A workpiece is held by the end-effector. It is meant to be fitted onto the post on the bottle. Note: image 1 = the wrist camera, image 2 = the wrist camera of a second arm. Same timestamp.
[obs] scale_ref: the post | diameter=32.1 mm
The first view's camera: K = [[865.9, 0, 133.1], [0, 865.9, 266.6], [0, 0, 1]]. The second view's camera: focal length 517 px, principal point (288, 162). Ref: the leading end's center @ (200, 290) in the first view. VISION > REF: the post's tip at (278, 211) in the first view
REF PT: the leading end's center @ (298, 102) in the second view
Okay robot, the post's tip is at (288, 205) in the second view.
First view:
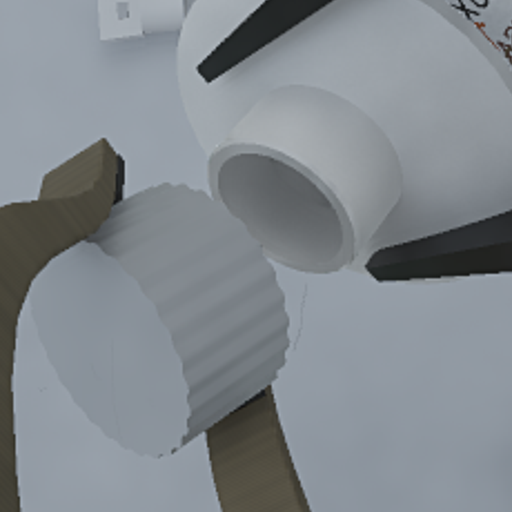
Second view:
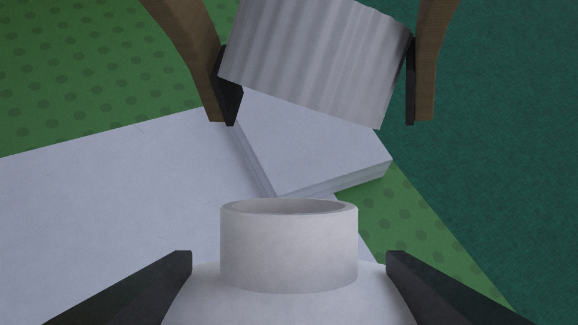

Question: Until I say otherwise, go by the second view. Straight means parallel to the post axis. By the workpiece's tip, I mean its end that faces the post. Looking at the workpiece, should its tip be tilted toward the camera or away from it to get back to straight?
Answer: toward
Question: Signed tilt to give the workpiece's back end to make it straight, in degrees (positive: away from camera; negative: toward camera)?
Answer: +5°
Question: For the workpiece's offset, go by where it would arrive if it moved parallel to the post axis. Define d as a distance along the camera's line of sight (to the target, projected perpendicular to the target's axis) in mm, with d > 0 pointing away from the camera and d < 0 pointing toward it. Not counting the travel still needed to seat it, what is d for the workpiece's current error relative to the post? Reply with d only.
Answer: -1.9
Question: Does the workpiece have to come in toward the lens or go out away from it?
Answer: out
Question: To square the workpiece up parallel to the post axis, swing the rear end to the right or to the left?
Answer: left
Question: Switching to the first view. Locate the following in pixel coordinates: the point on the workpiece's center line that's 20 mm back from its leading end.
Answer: (109, 343)
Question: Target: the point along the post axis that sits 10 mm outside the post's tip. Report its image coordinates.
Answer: (247, 247)
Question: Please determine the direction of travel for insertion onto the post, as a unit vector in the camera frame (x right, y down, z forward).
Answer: [0.61, -0.67, 0.42]
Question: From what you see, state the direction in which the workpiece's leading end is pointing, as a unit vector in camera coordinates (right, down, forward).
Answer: [0.74, -0.40, 0.54]
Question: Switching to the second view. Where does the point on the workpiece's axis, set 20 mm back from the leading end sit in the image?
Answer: (327, 16)
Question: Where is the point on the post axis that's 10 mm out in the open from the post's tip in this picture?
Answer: (288, 162)
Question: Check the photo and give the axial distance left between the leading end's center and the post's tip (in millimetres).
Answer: 23.7 mm
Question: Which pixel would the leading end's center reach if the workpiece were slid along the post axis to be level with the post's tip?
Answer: (298, 206)
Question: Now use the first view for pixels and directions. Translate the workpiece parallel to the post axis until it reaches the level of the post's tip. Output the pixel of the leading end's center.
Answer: (276, 199)
